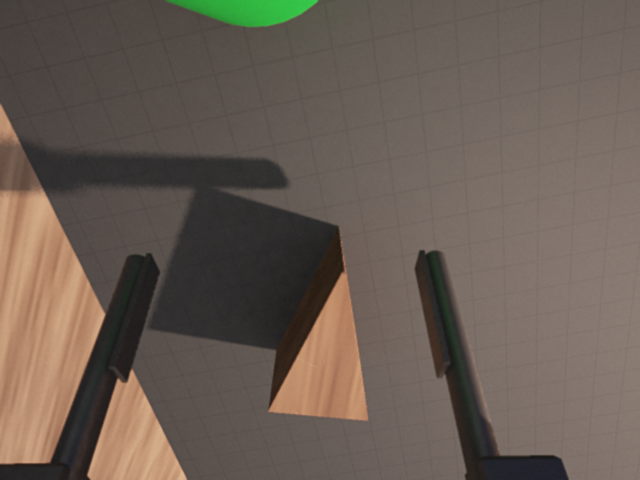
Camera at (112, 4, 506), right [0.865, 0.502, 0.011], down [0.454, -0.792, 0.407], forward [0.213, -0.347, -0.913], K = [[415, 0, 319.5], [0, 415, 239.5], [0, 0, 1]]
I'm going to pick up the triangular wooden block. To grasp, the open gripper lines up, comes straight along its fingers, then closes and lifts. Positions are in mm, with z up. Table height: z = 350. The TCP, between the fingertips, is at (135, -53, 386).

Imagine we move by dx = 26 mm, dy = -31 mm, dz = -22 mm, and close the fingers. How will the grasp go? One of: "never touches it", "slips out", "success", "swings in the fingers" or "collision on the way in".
success

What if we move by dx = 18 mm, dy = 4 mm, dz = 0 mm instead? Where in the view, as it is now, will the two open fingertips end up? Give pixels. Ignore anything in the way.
(214, 276) and (470, 273)

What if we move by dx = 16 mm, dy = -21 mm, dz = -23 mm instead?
(195, 295) and (406, 292)

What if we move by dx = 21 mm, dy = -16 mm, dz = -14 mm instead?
(205, 302) and (428, 299)
